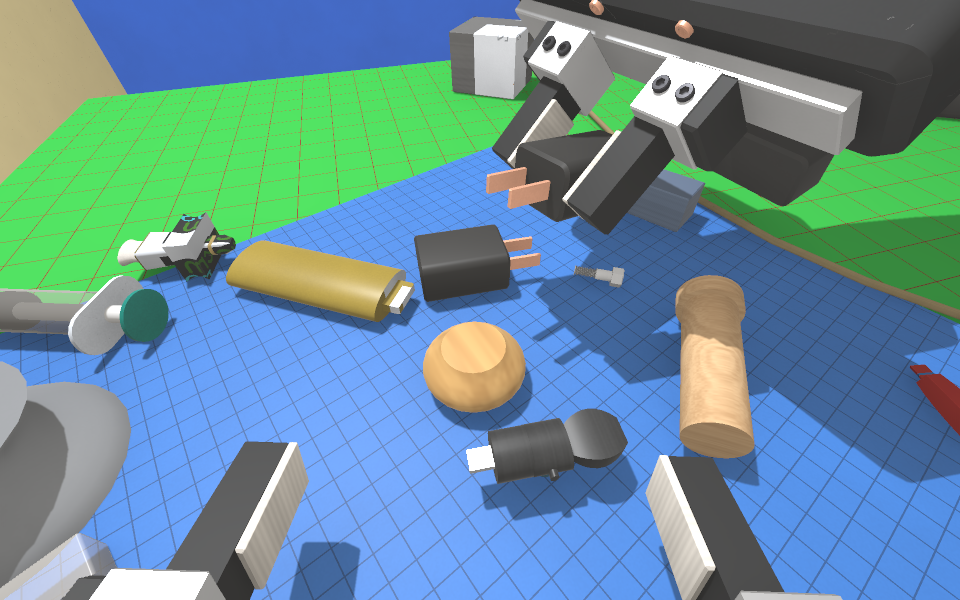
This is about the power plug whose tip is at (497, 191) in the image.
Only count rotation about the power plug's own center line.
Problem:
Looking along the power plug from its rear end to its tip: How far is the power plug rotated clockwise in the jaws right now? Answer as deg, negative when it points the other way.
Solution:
4
